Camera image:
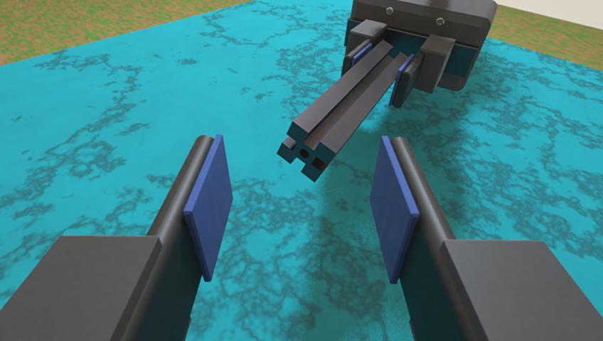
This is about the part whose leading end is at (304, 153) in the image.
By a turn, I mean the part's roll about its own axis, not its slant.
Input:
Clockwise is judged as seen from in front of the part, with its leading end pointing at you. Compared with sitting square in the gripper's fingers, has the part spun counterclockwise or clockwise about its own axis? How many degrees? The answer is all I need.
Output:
20° clockwise
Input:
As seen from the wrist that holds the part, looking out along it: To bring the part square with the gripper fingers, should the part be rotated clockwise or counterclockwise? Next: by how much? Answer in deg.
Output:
20° clockwise
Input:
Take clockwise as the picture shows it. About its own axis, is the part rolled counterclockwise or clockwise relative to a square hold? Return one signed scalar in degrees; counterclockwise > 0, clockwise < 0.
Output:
-20
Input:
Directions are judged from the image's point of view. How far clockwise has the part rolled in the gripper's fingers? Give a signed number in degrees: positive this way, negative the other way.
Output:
20
